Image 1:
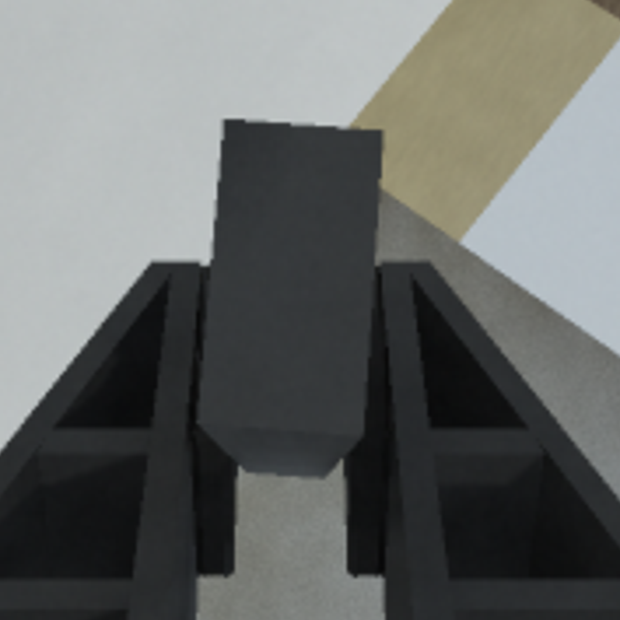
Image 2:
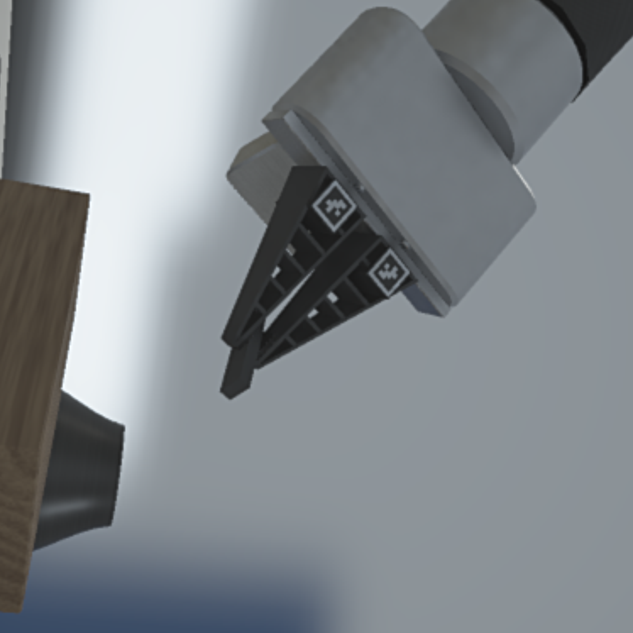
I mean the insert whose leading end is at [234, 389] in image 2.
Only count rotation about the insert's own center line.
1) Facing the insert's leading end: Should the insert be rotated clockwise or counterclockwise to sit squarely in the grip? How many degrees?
Clockwise, 4°

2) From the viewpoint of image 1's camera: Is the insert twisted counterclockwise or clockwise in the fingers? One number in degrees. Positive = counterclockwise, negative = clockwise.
-4

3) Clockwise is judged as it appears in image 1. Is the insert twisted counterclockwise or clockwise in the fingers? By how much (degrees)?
Clockwise, 4°

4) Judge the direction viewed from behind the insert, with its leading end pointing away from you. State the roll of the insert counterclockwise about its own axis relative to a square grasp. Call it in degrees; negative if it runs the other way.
-4

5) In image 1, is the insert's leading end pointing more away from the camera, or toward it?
Away
